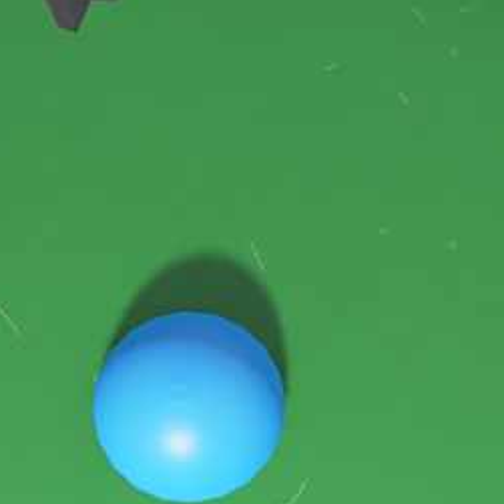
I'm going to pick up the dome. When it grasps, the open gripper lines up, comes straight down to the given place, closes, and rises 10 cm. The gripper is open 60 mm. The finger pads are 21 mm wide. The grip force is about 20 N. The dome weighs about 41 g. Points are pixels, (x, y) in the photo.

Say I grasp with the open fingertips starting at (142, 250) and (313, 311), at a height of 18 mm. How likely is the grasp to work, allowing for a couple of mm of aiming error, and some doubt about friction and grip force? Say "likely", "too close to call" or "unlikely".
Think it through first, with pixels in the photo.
Way in: clear.
Between the pads: nothing. They close 4 mm to the side of it.
Answer: unlikely
